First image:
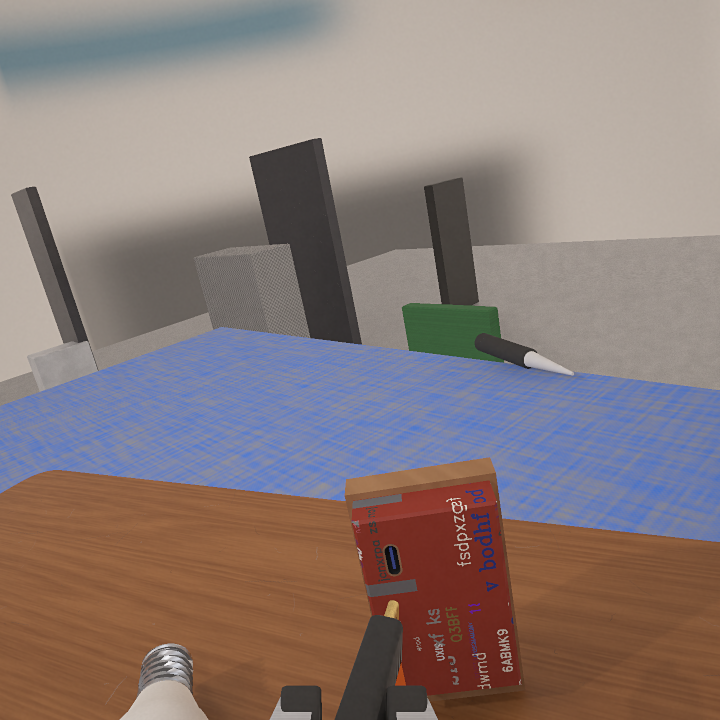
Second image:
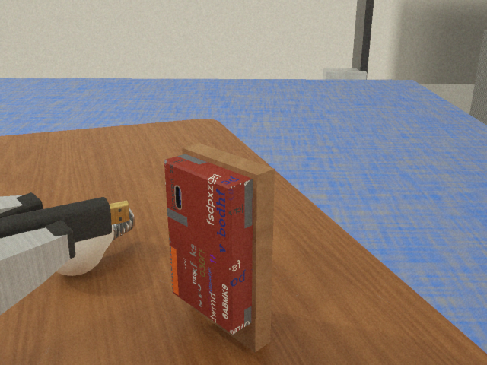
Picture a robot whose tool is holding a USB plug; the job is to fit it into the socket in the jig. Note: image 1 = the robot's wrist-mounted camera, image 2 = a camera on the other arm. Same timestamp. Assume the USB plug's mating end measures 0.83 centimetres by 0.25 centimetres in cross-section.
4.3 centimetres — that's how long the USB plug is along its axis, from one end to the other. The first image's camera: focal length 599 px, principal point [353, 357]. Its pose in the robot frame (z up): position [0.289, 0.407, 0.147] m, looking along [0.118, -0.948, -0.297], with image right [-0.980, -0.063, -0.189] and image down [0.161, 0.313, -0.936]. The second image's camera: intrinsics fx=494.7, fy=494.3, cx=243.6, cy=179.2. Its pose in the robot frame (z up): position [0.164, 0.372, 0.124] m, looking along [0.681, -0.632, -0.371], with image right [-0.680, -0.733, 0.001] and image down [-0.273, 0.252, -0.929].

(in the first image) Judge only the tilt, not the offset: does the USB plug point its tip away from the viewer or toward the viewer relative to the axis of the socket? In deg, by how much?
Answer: Toward, 2°

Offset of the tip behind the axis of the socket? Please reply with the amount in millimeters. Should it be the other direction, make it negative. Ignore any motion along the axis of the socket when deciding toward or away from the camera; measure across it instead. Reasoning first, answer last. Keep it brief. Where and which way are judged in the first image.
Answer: The first image: tip at [393, 614], socket at [392, 560]
The second image: tip at [128, 210], socket at [178, 197]
Let g be the gap along the axis, d the offset away from the first image's camera, and s the offset to the right in the first image
s ≈ -0.2 mm
In the first image it looks 11.6 mm out along the axis: 0.6 g + 0.8 d = 11.6
In the second image it looks 17.7 mm out along the axis: 0.84 g + 0.32 d - 0.44 s = 17.7
Solving: g = 21.6 mm, d = -1.7 mm
So: -1.7

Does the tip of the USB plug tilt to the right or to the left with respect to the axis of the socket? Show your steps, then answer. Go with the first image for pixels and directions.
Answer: Tip at [393, 614]
20 mm back along its center line: [371, 688]
If it were straight, that would be at [396, 687]
The difference has a component of 25.5 px to the left
At about 5.1 px/mm, that's 25.5 / 5.1 = 5.0 mm
Its tail end leans asin(5.0 / 20) = 14° that way, so its tip points to the right
So: Right

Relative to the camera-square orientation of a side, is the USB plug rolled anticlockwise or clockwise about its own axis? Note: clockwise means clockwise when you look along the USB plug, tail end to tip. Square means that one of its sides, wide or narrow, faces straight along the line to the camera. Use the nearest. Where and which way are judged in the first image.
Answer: Anticlockwise

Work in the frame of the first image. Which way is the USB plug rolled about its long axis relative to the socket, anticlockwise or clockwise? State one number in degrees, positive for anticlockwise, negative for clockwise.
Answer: -11

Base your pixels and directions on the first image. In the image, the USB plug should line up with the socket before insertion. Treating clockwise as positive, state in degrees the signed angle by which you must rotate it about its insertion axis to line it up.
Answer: -11°
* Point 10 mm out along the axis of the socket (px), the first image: [393, 585]
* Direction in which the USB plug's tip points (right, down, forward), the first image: [0.28, -0.35, 0.89]
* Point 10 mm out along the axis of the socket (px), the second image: [156, 205]
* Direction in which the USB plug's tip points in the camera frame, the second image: [0.87, -0.19, 0.46]
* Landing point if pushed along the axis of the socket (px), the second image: [178, 193]
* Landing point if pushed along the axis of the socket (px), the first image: [391, 554]
